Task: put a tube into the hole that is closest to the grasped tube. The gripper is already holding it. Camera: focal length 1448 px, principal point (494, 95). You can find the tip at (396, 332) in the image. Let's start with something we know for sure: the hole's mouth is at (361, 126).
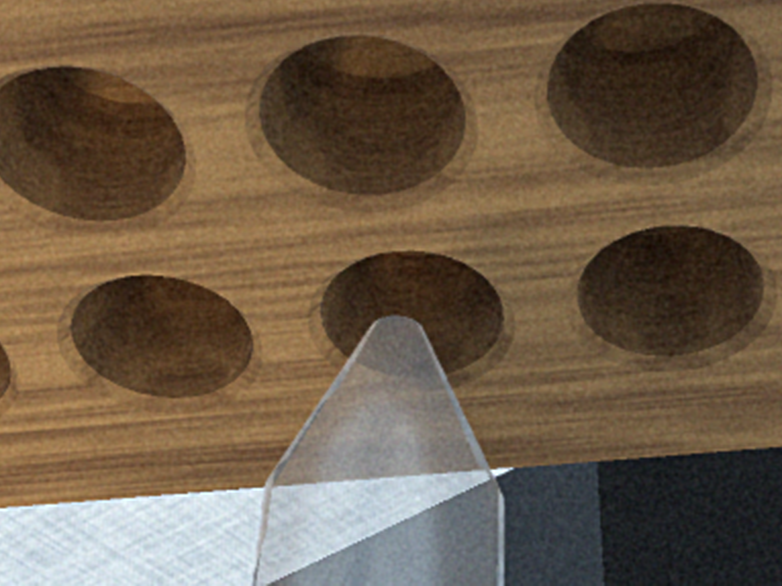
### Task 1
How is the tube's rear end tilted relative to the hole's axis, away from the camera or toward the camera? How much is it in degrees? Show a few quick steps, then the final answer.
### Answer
Tip at (396, 332)
20 mm back along its center line: (380, 552)
If it were straight, that would be at (379, 541)
The difference has a component of 11.8 px away from the camera
At about 8.17 px/mm, that's 11.8 / 8.17 = 1.4 mm
Its rear end leans asin(1.4 / 20) = 4° that way, so its tip points toward the camera
So: away, 4 degrees
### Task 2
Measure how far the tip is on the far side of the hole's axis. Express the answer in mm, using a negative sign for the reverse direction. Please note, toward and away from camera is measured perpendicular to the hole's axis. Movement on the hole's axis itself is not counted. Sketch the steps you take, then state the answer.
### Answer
Tip at (396, 332), hole at (361, 126)
Gap along the axis ≈ 24.5 mm
Pushed straight in, it lands at (412, 141)
Its miss has a component of 9.7 px away from the camera
Scale that way ≈ 8.01 px/mm
Offset = 9.7 / 8.01 = 1.2 mm
So: 1.2
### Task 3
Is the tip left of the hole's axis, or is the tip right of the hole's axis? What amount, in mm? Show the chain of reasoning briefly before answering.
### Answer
Tip at (396, 332), hole at (361, 126)
Gap along the axis ≈ 24.5 mm
Pushed straight in, it lands at (412, 141)
Its miss has a component of 51.9 px right
Scale that way ≈ 10.49 px/mm
Offset = 51.9 / 10.49 = 4.9 mm
So: right, 4.9 mm
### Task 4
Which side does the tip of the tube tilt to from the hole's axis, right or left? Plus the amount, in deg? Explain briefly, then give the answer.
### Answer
Tip at (396, 332)
20 mm back along its center line: (380, 552)
If it were straight, that would be at (379, 541)
The difference has a component of 1.7 px right
At about 13.87 px/mm, that's 1.7 / 13.87 = 0.1 mm
Its rear end leans asin(0.1 / 20) = 0° that way
So: 0 degrees
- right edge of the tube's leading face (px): (423, 335)
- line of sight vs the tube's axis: 52 degrees
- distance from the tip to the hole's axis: 5.1 mm
